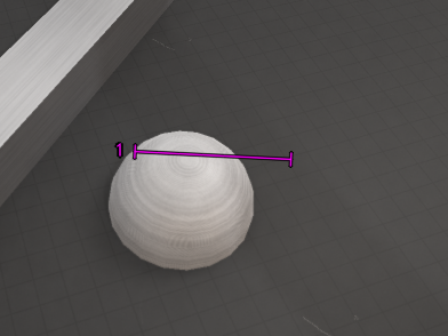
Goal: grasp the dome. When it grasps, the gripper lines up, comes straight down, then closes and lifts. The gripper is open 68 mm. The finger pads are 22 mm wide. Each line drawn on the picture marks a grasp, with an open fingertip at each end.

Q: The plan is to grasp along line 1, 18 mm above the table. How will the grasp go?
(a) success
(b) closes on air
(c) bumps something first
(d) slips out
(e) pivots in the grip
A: c
